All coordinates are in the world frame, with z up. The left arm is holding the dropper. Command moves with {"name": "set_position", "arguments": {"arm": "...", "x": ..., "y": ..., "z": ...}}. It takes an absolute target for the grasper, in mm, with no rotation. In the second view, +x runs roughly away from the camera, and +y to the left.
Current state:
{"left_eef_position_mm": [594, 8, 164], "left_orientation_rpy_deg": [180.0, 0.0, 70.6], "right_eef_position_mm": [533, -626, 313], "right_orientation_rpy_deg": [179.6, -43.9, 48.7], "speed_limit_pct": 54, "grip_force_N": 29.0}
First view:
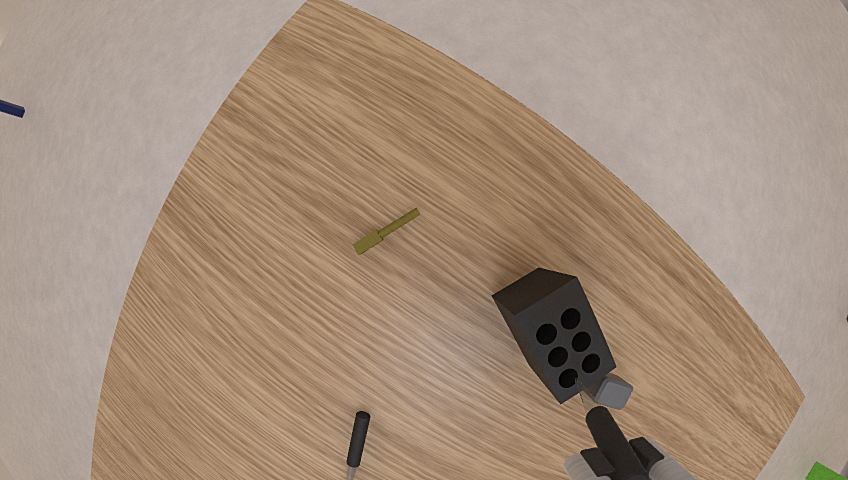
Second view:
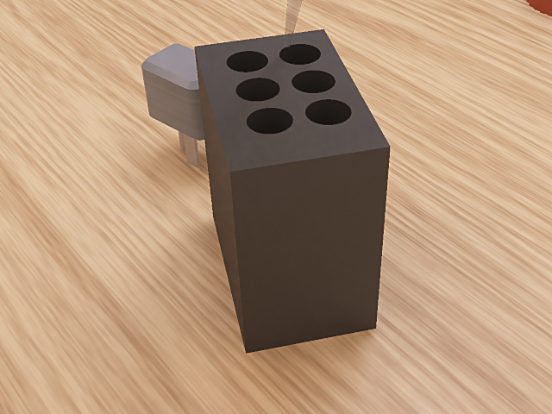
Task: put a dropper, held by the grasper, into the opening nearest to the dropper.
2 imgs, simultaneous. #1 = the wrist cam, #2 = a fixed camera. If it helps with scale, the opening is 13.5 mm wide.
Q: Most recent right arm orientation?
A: [179.6, -43.9, 48.7]
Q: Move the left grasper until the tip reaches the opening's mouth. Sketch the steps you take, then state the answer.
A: Now at [594, 8, 164]
Move by [-2, -4, -2]
x: 594 - 2 = 592
y: 8 - 4 = 4
z: 164 - 2 = 162
Answer: {"name": "set_position", "arguments": {"arm": "left", "x": 592, "y": 4, "z": 162}}
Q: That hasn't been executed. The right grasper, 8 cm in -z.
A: {"name": "set_position", "arguments": {"arm": "right", "x": 533, "y": -626, "z": 233}}
